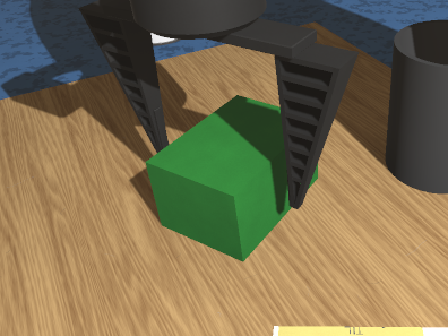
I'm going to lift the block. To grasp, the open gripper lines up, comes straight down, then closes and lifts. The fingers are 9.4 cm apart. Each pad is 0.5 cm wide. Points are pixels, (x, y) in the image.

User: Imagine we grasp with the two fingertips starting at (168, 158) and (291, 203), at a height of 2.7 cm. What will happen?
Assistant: It's held firmly, and lifts cleanly.
